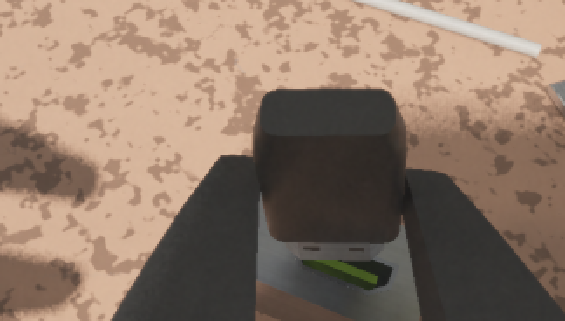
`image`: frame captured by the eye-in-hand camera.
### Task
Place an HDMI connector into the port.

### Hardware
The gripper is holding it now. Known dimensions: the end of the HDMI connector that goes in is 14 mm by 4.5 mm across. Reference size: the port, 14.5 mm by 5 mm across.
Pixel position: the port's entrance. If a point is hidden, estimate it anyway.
(341, 263)
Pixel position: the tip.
(334, 246)
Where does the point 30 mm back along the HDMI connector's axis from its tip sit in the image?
(328, 144)
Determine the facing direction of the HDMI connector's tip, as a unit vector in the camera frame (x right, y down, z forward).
[0.14, 0.55, 0.82]
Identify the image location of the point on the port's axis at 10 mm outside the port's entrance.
(347, 229)
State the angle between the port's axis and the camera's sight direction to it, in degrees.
28°
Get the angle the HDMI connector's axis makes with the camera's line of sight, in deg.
23°
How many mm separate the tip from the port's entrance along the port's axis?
4.5 mm
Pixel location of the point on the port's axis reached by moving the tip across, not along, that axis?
(343, 248)
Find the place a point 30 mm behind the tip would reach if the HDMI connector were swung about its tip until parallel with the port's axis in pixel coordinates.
(354, 122)
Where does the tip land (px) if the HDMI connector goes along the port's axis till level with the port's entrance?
(332, 260)
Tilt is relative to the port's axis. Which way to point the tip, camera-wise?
Toward the camera.
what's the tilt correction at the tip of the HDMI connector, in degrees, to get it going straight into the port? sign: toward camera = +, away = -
+7°
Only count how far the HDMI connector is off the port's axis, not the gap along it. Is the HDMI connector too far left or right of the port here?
left
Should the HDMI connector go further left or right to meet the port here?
right
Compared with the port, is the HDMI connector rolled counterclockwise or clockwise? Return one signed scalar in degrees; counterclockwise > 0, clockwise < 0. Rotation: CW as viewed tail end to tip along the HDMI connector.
20
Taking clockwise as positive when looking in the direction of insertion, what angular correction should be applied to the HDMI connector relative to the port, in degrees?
20°
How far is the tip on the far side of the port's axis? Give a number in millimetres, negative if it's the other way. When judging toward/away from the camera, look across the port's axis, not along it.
0.1
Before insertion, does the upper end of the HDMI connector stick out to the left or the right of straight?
left
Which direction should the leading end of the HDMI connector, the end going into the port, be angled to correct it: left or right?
left
